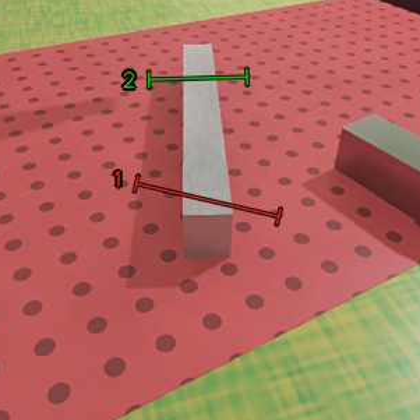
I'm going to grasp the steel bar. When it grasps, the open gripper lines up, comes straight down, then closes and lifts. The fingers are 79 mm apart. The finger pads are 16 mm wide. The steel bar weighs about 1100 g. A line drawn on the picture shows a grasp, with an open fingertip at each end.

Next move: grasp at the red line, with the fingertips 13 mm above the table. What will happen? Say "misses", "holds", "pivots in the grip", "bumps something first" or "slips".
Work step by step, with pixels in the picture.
Open fingertips: (136, 183) and (278, 216)
Way in: clear.
The fingers overlap it by 15 mm from their tips.
Width at the pads: 30 mm
Once gripped, the pads press on it about 20° from head-on.
Weight: about 1100 g
Center of mass: (201, 124), 76 mm horizontally from the middle of where it's gripped
That's more twist than the pads can resist.
Answer: pivots in the grip
